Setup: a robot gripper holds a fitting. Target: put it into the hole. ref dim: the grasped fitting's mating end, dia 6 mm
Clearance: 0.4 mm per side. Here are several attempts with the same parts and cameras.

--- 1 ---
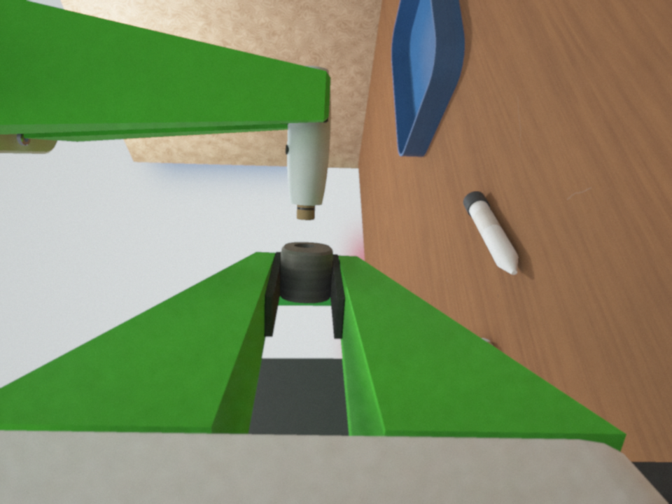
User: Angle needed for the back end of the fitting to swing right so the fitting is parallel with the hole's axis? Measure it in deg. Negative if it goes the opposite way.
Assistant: 0
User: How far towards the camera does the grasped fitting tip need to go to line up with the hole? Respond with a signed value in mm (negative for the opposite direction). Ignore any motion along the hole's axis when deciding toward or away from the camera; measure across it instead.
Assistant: 0
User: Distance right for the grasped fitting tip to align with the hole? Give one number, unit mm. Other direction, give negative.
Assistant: 0
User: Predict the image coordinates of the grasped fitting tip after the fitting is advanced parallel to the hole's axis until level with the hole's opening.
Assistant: (304, 245)
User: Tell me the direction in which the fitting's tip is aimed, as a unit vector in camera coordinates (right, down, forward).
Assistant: [-0.06, 0.98, 0.21]

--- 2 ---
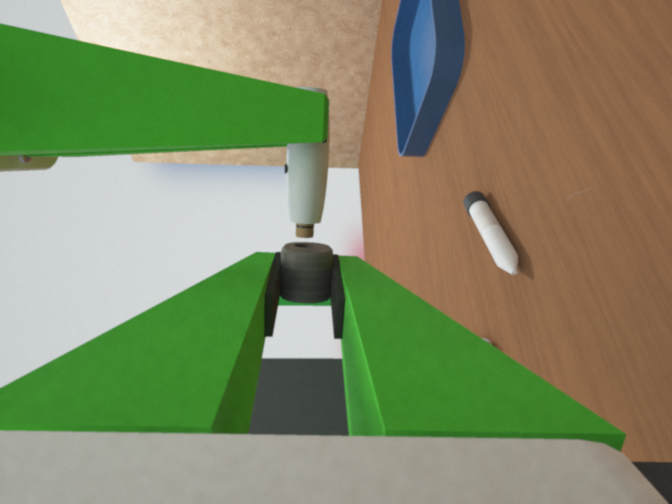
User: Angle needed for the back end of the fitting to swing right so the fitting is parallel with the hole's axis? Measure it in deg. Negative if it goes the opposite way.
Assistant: 0
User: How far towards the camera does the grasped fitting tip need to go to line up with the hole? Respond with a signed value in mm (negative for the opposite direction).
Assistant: 0
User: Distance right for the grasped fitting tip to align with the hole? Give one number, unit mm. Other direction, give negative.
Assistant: 0
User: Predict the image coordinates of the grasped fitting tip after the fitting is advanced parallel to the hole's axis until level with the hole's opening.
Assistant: (304, 245)
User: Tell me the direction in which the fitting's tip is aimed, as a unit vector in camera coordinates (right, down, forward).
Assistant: [-0.06, 0.98, 0.21]

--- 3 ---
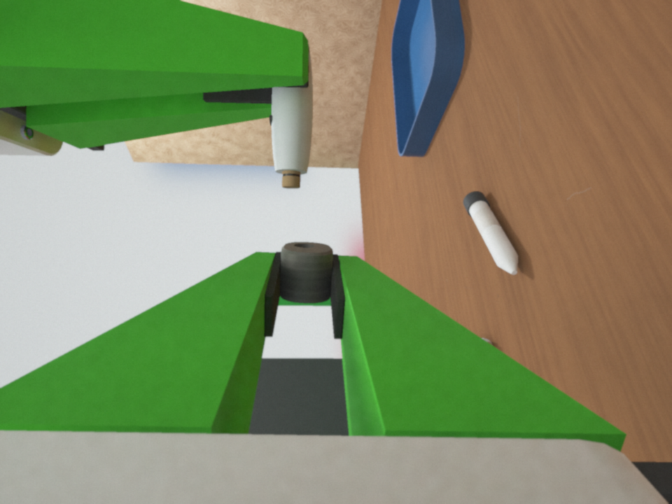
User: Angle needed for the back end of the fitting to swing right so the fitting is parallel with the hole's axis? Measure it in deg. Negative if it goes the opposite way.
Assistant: 1
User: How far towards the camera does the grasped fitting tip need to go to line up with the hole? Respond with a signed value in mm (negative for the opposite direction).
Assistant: 2
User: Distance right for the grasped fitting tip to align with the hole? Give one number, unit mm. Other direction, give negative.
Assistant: 5
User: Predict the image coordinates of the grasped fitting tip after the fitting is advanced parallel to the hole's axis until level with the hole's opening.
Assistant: (289, 243)
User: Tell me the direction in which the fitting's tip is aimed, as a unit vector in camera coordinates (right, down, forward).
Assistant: [-0.02, 1.00, 0.00]

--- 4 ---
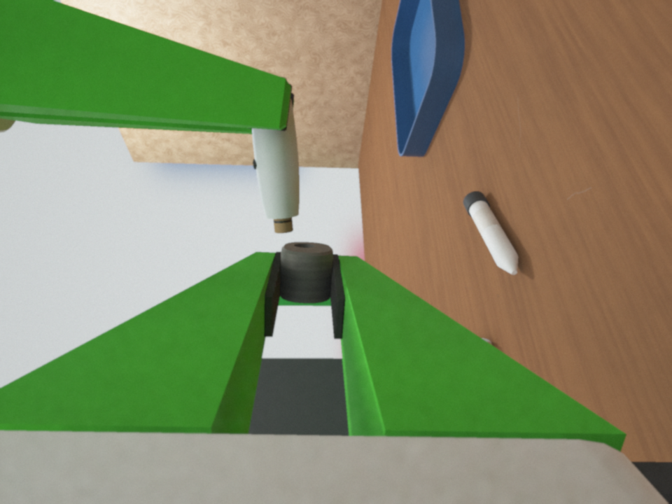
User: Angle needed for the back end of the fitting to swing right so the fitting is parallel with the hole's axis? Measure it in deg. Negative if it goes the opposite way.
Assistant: 7
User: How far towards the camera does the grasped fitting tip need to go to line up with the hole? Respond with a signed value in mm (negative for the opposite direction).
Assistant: -3
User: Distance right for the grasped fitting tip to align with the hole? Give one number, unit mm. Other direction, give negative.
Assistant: 7
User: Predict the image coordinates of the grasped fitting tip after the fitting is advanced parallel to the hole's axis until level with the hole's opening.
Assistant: (283, 246)
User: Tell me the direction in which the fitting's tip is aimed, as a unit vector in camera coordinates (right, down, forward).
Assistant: [0.07, 0.97, 0.23]

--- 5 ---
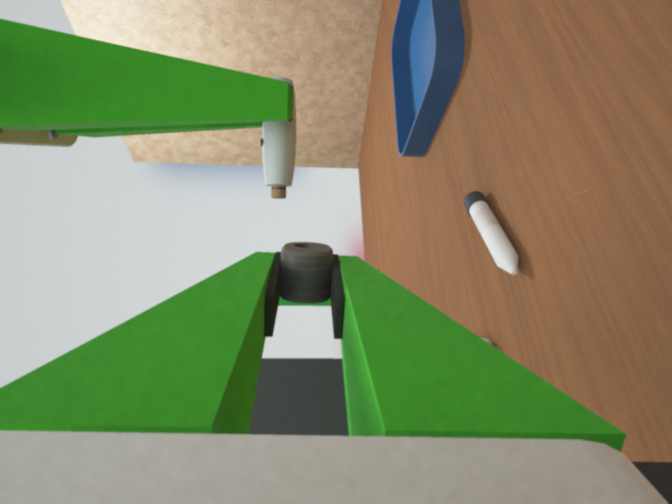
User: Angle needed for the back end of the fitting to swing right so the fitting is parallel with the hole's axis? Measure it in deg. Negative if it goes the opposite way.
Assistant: 1
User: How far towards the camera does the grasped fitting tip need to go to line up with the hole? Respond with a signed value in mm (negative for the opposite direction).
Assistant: 34
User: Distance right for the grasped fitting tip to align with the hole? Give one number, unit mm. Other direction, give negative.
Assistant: 10
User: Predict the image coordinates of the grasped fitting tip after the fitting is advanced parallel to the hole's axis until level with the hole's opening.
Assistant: (277, 228)
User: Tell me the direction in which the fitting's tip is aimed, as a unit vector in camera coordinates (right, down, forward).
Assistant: [-0.02, 1.00, 0.03]

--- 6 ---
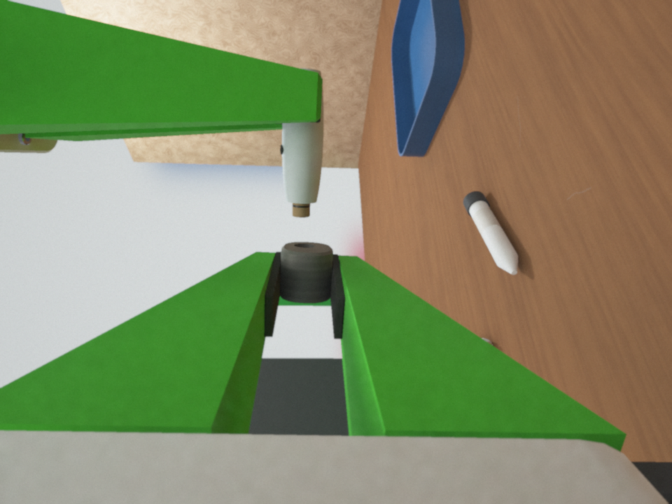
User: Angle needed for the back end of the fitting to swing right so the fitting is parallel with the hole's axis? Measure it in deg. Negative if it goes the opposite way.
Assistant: 1
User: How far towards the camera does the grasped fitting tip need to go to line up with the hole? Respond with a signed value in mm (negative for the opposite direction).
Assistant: 6
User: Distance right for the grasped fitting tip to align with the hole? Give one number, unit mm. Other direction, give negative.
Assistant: 2
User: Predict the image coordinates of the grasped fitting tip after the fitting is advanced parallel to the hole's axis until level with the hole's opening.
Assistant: (299, 242)
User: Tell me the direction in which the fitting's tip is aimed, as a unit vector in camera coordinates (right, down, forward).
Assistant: [-0.04, 0.97, 0.25]

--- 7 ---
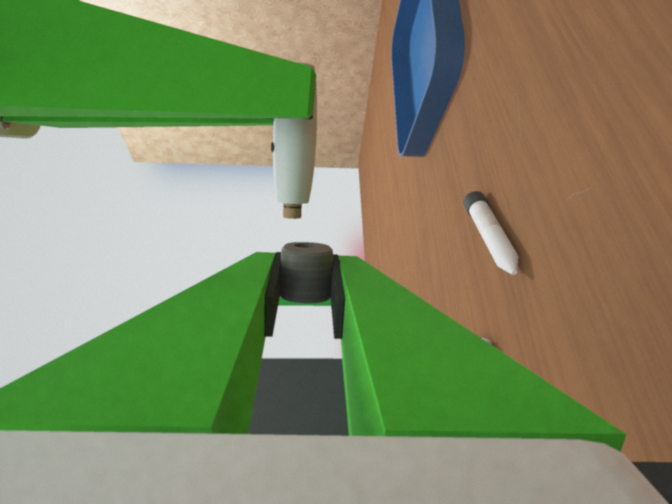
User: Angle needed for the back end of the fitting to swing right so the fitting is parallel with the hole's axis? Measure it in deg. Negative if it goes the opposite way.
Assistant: 0
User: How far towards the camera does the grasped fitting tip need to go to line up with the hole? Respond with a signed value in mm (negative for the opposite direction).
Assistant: -1
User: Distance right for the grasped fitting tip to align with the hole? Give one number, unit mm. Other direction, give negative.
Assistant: 4
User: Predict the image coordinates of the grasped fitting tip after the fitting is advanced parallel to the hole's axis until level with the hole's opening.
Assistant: (291, 245)
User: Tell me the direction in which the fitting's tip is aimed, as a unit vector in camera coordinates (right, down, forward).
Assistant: [-0.06, 0.98, 0.21]

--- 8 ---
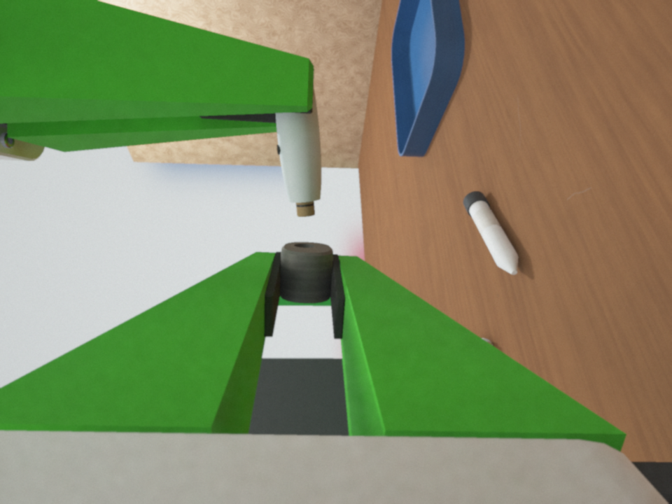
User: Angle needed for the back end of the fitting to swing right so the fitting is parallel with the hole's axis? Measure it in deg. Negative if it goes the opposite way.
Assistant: 8
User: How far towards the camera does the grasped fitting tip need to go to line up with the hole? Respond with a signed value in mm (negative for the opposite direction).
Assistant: 2
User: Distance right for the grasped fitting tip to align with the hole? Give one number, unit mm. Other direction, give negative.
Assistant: 0
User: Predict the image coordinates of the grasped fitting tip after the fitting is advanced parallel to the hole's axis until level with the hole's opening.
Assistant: (304, 244)
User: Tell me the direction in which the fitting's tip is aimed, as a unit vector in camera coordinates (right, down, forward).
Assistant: [0.08, 0.97, 0.24]
